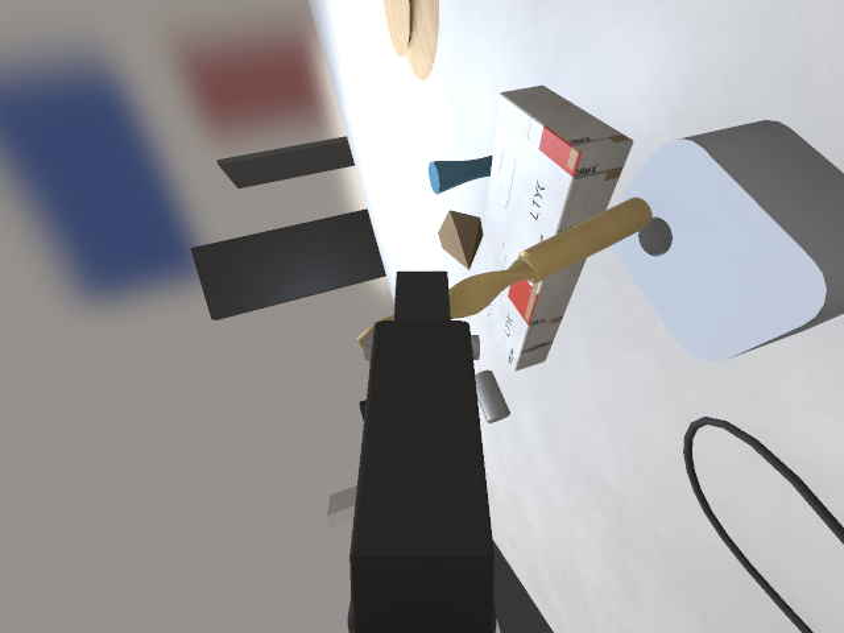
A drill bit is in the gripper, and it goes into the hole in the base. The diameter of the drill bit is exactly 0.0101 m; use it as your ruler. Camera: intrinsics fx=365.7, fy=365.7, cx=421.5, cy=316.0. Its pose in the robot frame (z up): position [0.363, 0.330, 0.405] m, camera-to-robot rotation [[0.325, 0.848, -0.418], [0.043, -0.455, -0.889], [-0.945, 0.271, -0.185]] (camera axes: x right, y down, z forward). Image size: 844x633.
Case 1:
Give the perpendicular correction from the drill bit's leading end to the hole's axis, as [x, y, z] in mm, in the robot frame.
[7.7, -3.3, 0.0]
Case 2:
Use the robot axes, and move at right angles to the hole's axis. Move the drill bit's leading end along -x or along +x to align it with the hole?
+x
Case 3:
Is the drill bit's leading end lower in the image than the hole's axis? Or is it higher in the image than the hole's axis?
higher
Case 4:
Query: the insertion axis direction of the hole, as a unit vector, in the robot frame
[0.00, 0.00, -1.00]
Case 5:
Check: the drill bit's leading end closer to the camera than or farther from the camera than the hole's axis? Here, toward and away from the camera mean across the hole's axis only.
farther
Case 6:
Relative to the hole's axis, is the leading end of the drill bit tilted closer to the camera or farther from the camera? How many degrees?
0°
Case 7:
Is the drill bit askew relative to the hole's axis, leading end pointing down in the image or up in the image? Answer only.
up
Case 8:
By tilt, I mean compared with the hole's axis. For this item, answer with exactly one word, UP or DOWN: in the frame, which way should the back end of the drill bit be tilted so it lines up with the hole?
UP
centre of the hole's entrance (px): x=654, y=236
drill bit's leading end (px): x=639, y=212
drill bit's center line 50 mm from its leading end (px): x=501, y=281
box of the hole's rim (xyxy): [638, 216, 672, 256]
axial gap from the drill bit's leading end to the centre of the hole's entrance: 2.3 mm
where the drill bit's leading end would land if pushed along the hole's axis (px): x=646, y=210
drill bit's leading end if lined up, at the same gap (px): x=648, y=238
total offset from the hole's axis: 8.4 mm
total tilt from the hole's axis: 10°
